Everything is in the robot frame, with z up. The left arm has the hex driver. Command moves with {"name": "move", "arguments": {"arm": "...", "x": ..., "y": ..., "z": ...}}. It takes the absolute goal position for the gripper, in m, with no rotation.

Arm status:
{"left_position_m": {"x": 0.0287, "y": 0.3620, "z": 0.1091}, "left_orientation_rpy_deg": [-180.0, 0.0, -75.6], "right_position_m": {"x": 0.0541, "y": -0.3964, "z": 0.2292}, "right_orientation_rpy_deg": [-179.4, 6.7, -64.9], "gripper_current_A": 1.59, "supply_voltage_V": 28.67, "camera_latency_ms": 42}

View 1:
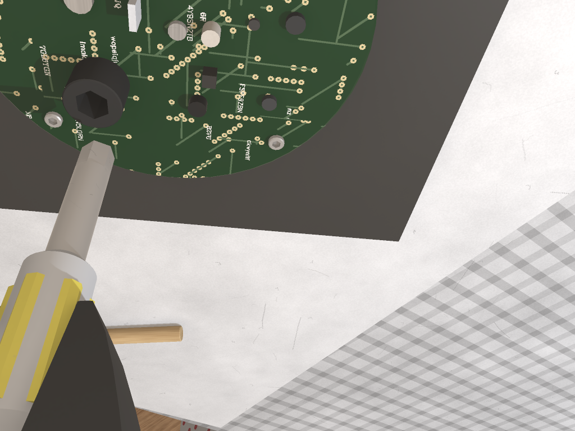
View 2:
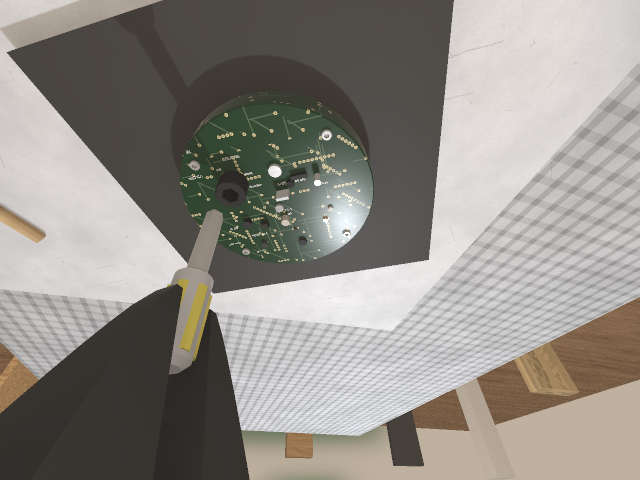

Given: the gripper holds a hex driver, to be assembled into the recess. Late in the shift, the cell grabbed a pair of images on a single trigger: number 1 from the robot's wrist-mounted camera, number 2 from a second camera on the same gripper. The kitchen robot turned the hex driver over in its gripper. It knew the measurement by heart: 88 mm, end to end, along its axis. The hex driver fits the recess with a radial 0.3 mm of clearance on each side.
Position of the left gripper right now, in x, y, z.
{"x": 0.0287, "y": 0.3620, "z": 0.1091}

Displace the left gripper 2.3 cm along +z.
{"name": "move", "arguments": {"arm": "left", "x": 0.0287, "y": 0.3620, "z": 0.1321}}

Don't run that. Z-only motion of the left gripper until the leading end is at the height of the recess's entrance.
{"name": "move", "arguments": {"arm": "left", "x": 0.0287, "y": 0.3620, "z": 0.0977}}
